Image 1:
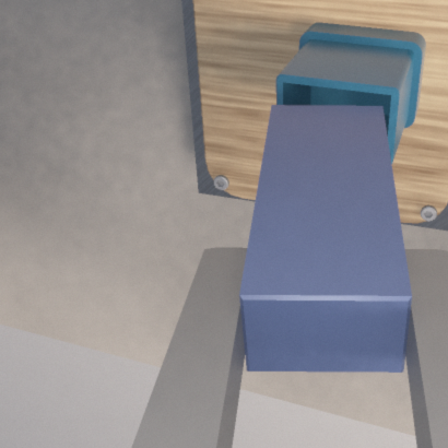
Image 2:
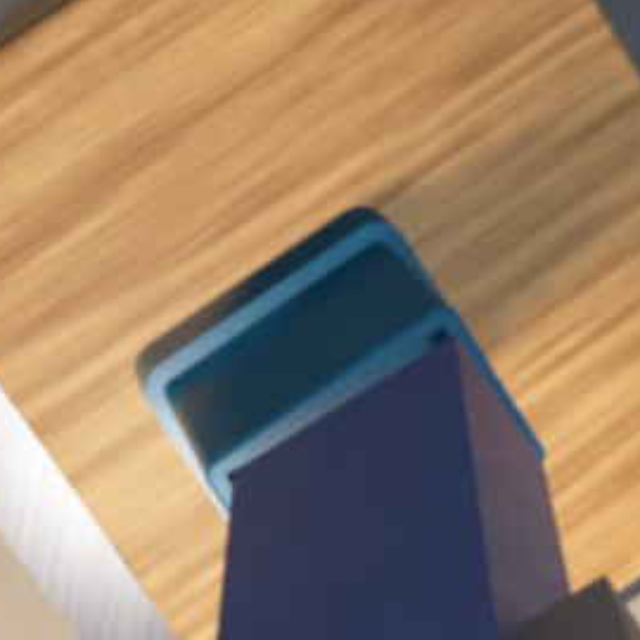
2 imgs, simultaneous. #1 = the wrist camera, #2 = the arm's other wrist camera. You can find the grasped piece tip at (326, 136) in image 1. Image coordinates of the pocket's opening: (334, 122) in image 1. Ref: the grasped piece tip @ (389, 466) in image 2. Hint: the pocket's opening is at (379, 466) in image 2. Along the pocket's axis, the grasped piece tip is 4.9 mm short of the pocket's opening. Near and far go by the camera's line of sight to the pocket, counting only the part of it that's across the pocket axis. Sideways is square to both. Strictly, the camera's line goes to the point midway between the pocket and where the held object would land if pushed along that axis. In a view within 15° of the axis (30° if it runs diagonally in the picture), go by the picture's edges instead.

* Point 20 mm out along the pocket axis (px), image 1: (313, 160)
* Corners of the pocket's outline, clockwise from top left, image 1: (282, 82), (391, 95), (385, 160), (283, 146)
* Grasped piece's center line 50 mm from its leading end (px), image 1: (325, 277)
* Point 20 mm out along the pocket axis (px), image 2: (432, 539)
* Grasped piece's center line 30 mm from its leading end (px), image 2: (397, 618)
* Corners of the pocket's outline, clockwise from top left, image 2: (224, 475), (443, 325), (528, 457), (314, 606)
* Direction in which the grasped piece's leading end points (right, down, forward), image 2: [-0.01, -0.24, 0.97]
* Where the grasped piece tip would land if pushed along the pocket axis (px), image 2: (377, 449)
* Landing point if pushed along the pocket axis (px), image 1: (331, 127)
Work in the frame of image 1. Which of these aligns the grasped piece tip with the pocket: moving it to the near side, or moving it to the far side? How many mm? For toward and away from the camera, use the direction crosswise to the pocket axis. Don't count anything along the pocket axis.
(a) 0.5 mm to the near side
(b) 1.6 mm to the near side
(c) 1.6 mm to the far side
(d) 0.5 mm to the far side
b
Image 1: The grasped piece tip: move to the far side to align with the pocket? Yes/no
No
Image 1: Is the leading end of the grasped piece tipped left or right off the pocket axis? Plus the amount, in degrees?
Left, 12.8°
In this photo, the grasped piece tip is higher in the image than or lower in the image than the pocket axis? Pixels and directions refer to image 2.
Higher
